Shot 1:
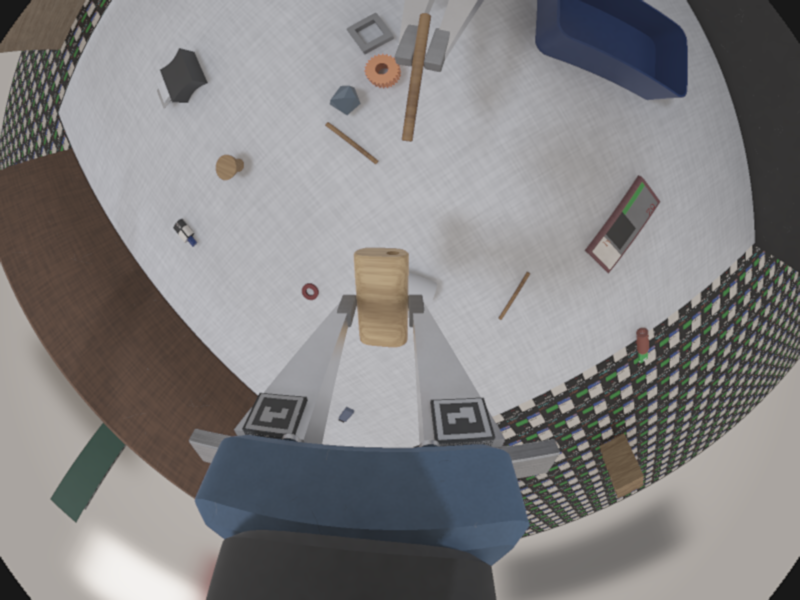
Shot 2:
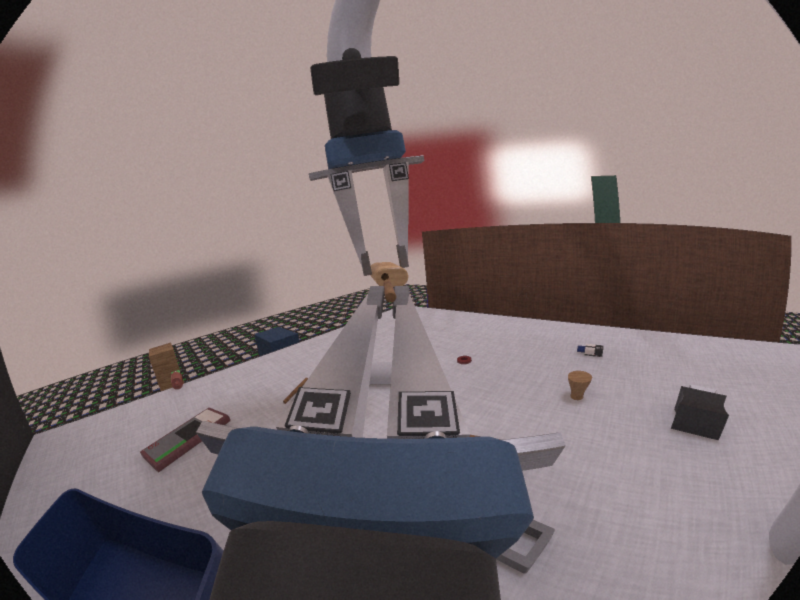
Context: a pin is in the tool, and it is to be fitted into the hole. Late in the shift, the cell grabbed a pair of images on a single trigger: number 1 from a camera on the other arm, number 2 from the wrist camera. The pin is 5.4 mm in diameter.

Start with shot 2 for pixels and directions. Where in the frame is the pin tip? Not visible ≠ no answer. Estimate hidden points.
[387, 283]
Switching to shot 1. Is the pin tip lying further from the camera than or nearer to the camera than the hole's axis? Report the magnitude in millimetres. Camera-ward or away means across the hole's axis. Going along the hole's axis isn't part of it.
nearer, 5 mm
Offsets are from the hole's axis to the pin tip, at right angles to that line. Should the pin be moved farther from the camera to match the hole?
Yes
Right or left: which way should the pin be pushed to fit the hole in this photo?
It should be pushed to the left.
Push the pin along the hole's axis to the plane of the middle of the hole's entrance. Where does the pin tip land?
[406, 256]
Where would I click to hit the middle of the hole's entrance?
[392, 253]
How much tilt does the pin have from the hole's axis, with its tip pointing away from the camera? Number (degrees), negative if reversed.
5.1
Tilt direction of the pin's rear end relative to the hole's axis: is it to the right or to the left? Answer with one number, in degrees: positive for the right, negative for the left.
7.3
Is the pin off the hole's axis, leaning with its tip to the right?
no
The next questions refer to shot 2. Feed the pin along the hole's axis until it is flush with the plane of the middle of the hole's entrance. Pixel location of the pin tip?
[376, 272]
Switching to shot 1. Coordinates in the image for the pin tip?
[406, 141]
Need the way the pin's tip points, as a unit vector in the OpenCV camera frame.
[-0.13, 0.84, 0.53]
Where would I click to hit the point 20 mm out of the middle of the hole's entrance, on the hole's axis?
[392, 216]
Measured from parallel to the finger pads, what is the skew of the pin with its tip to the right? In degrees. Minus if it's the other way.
5.3
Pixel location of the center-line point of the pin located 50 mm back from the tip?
[421, 43]
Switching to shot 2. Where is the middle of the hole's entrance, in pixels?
[385, 276]
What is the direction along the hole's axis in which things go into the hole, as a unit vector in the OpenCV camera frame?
[-0.21, -0.21, 0.95]
